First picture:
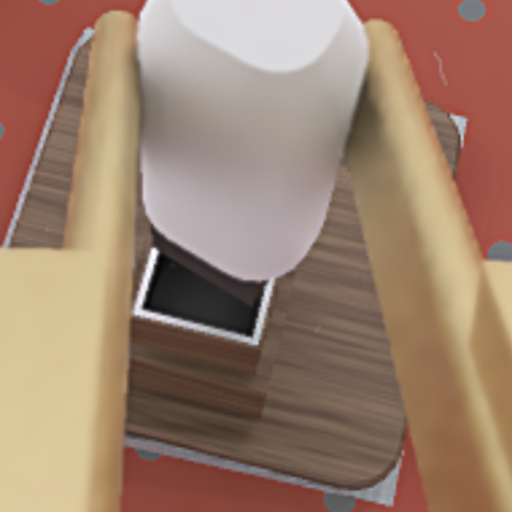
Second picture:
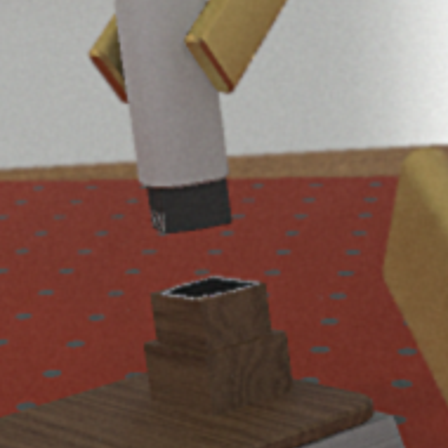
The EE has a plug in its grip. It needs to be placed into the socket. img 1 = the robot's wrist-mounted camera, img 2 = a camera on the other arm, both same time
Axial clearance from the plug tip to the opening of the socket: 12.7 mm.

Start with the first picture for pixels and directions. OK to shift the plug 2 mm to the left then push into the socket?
Not yet. Roll the plug 17.7° anticlockwise, as seen from its back end. Then make that move, and push it straight in.
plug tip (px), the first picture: (230, 234)
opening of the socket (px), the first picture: (210, 275)
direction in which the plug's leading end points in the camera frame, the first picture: [-0.04, 0.44, 0.90]
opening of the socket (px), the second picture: (207, 288)
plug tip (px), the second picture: (190, 225)
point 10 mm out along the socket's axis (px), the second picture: (200, 238)
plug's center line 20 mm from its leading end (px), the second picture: (176, 125)
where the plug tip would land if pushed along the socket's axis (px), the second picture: (198, 288)
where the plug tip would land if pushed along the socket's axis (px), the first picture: (225, 273)
